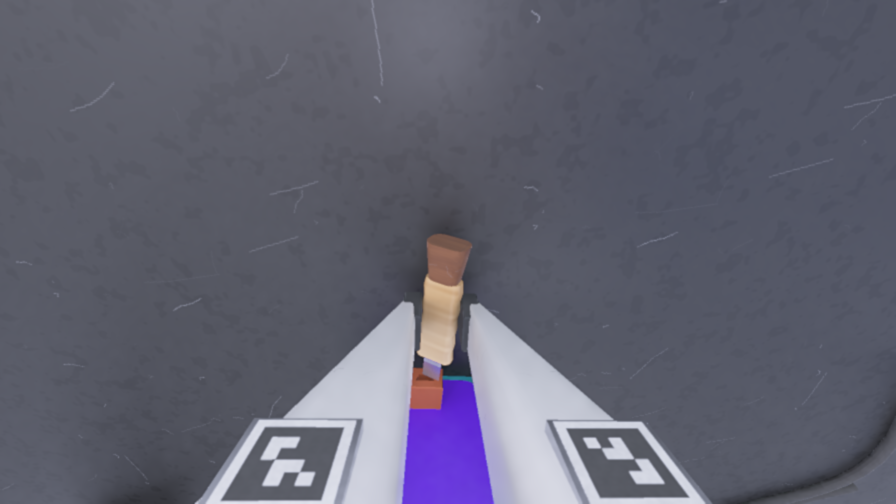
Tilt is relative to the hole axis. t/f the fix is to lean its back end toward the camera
true
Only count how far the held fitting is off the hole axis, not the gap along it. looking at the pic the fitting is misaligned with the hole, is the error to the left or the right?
to the right
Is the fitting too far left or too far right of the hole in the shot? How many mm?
Right, 3 mm
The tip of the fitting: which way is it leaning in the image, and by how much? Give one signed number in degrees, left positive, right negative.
2.0°
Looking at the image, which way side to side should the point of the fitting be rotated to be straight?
Right
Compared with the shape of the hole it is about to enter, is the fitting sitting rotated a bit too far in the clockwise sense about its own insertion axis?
Yes
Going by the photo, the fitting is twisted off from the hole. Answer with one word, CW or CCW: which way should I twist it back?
CCW
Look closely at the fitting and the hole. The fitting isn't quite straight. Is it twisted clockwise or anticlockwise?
clockwise
